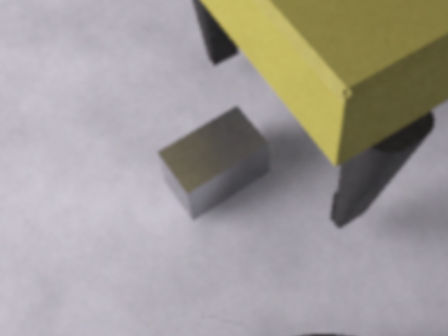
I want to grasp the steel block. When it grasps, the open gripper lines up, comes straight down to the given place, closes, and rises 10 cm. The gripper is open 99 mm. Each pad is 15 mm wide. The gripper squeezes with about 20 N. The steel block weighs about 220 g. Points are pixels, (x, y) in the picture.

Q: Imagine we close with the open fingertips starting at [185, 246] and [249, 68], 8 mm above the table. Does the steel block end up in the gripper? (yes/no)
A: yes
